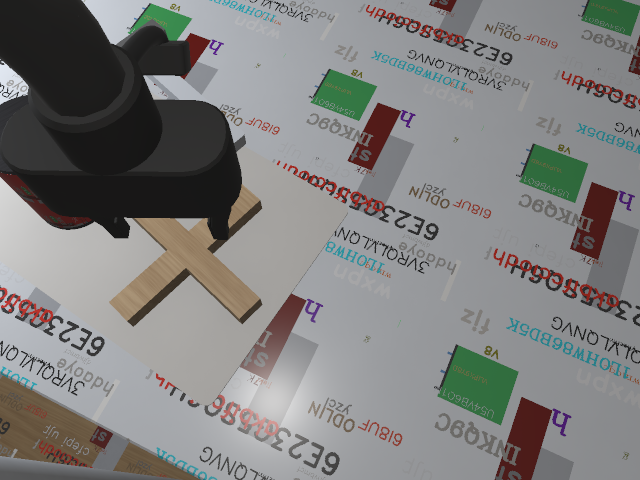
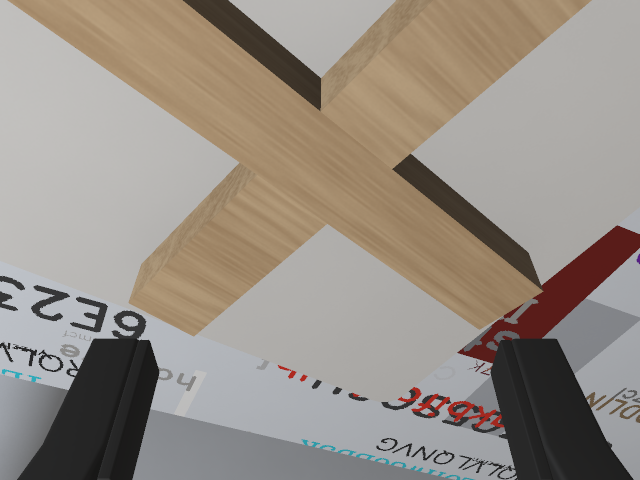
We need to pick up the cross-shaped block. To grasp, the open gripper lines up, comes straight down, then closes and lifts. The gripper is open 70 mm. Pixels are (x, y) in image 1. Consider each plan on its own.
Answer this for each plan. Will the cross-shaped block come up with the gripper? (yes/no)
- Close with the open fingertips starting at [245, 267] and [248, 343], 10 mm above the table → no
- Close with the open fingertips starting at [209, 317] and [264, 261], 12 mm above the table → yes
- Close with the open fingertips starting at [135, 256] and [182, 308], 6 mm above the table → yes
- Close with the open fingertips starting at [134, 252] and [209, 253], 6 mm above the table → no
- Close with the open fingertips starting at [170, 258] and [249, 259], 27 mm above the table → no
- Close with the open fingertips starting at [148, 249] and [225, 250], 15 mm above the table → yes
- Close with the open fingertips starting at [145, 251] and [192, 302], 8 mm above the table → yes
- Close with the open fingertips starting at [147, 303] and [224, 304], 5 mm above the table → no
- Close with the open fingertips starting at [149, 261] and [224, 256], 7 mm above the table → yes
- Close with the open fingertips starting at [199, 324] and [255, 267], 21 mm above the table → no
